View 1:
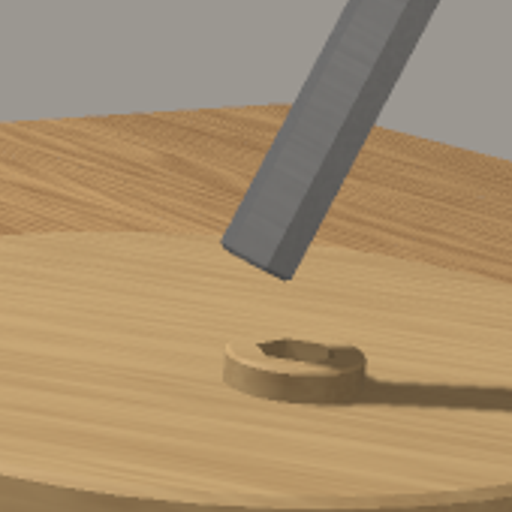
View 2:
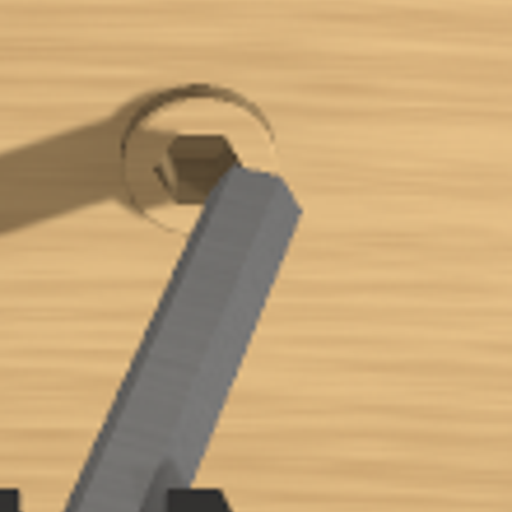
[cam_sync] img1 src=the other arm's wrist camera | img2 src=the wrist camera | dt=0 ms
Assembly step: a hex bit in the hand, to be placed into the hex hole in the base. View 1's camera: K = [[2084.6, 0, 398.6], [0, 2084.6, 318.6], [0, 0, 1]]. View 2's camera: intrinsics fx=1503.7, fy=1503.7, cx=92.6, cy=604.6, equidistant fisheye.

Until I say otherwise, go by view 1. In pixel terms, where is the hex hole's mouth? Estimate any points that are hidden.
x=296, y=350
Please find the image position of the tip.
x=253, y=264
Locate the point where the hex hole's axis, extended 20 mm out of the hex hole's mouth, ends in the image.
x=314, y=149
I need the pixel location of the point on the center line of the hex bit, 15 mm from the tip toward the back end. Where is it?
x=326, y=126
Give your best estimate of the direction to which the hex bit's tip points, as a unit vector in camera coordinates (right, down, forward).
[-0.47, 0.88, 0.03]
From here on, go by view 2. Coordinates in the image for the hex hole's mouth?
x=199, y=170
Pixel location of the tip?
x=258, y=196
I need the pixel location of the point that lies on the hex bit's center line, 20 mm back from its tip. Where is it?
x=181, y=372
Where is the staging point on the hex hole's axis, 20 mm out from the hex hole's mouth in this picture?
x=209, y=287
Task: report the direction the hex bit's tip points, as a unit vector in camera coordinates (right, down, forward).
[0.35, -0.82, 0.45]
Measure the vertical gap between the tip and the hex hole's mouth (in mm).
8.4
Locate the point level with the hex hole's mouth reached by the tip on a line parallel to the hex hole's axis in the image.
x=251, y=152
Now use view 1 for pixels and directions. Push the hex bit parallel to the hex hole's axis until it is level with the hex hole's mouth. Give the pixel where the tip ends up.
x=246, y=348
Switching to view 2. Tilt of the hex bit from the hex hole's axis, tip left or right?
Right
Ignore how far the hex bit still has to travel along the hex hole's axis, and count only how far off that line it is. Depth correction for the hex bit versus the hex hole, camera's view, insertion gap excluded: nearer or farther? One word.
farther
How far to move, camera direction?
1.3 mm away from the camera.
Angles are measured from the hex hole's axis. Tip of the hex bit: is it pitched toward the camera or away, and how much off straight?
Toward, 15°
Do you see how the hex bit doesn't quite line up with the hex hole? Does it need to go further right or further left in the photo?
It needs to go further left.
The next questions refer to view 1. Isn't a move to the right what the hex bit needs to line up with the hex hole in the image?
Yes
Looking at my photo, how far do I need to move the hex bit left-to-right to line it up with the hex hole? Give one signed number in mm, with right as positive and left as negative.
+4.8 mm
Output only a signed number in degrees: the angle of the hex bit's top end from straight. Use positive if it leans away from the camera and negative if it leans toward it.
12
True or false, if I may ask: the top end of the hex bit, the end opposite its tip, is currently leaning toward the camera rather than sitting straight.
False
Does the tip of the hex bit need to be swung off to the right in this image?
Yes.
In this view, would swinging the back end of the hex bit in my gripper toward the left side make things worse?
No
